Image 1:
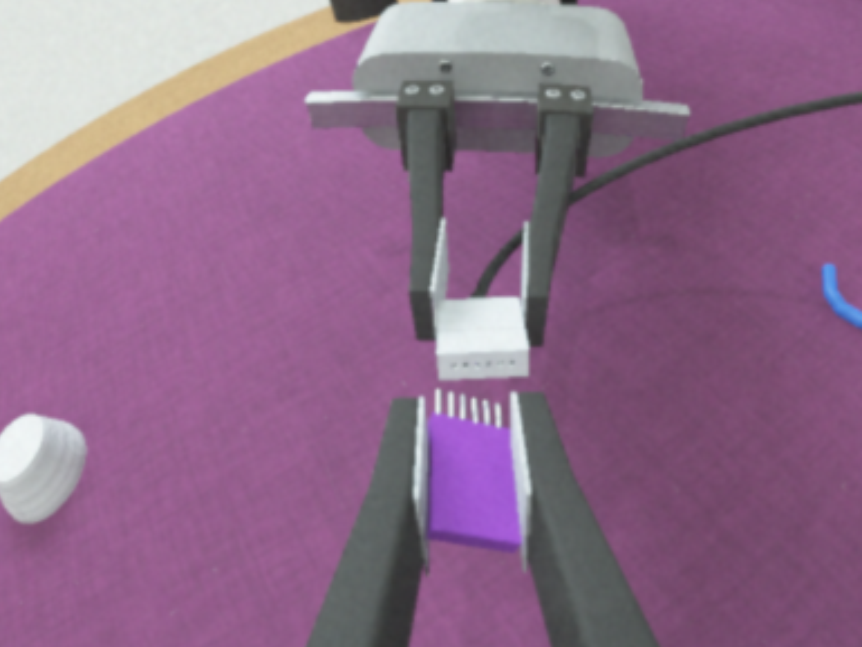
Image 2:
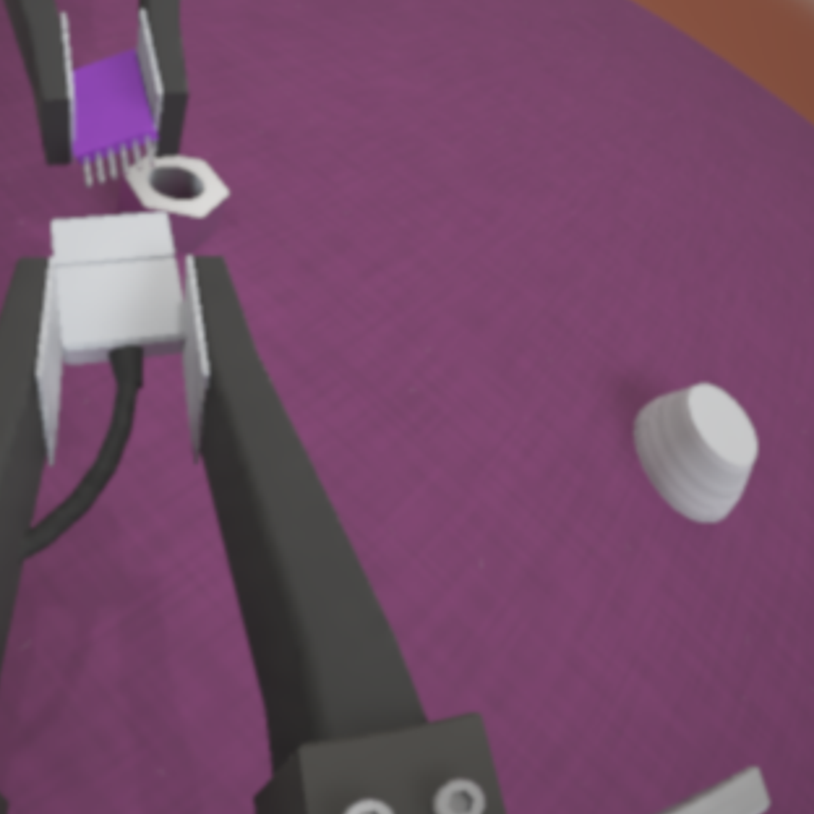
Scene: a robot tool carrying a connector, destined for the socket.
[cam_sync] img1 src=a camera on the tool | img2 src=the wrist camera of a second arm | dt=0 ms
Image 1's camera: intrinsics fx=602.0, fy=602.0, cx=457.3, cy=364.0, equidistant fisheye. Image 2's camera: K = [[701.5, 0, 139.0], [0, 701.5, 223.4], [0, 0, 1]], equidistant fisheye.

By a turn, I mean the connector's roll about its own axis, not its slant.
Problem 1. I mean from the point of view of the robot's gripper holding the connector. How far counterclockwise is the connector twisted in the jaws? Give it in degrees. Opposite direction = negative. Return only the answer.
-22
